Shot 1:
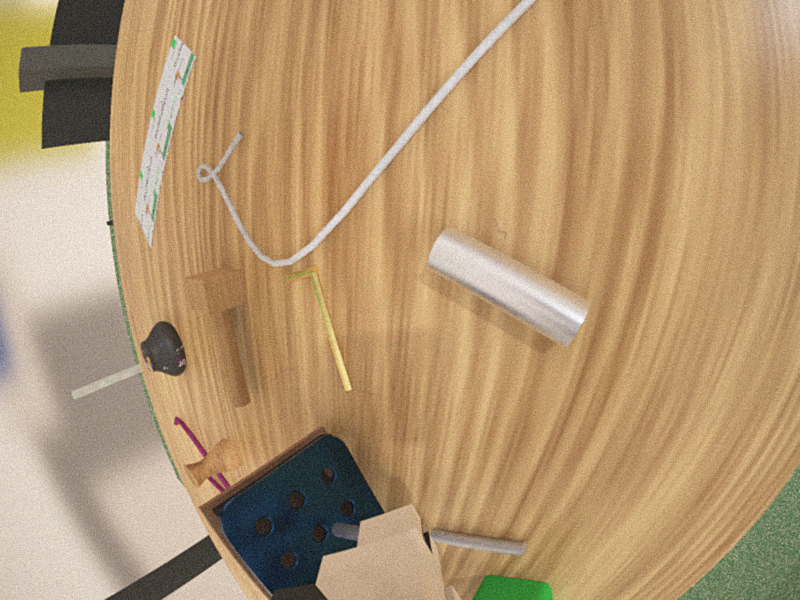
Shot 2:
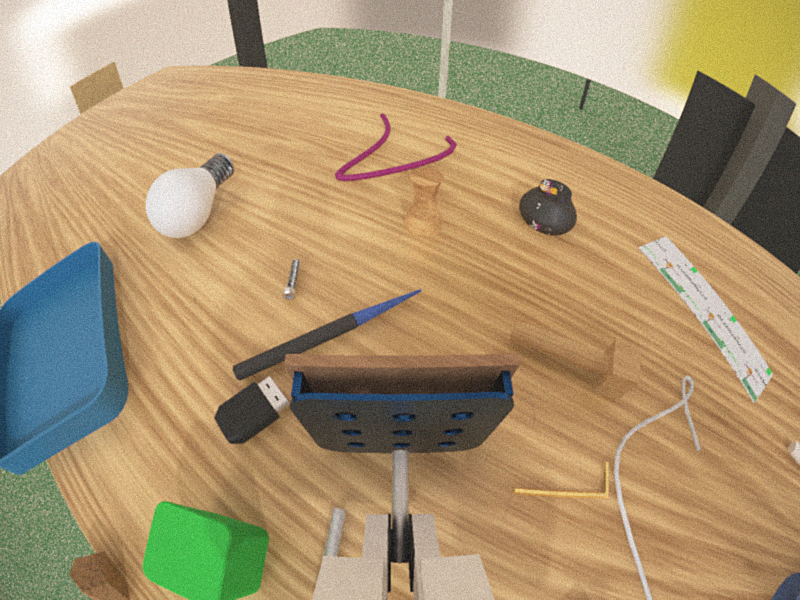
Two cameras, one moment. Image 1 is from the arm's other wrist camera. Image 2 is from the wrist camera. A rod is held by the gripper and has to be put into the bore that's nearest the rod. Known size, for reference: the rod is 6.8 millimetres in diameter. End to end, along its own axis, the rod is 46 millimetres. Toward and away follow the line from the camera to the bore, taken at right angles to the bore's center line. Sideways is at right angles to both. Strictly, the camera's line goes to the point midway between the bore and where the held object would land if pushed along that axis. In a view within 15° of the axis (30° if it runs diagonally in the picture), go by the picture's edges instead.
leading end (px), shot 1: (337, 529)
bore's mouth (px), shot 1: (320, 533)
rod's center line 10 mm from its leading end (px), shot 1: (352, 532)
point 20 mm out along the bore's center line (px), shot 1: (347, 541)
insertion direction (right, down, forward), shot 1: [-0.72, 0.33, 0.61]
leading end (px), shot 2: (400, 451)
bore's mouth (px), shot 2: (402, 433)
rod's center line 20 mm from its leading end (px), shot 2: (400, 499)
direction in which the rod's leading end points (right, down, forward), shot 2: [0.02, -0.82, 0.58]
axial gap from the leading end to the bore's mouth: 6.6 mm
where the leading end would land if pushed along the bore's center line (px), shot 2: (400, 436)
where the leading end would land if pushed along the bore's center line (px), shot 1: (329, 527)

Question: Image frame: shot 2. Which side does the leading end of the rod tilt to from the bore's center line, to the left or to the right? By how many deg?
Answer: 1° right

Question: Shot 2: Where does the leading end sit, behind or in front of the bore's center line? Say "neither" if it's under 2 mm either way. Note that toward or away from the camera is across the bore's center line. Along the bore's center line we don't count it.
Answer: behind

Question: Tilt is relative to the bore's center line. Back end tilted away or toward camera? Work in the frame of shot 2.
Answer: away

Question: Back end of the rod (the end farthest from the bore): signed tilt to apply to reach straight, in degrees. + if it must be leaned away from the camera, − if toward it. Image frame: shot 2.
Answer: -3°
